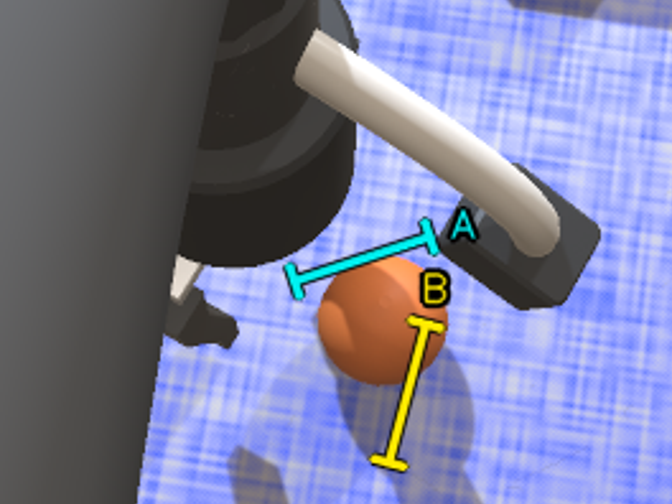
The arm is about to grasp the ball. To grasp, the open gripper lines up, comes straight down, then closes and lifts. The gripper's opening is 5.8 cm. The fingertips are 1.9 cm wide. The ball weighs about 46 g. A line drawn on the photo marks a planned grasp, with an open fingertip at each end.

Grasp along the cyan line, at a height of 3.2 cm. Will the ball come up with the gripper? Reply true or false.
false
